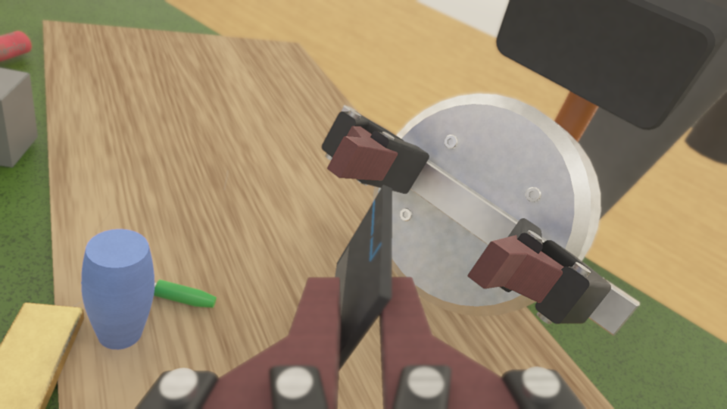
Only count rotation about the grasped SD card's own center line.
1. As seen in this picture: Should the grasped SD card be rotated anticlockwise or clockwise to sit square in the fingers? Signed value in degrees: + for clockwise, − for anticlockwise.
-25
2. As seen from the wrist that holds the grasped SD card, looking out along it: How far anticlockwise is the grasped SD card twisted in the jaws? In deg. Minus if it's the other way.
-25
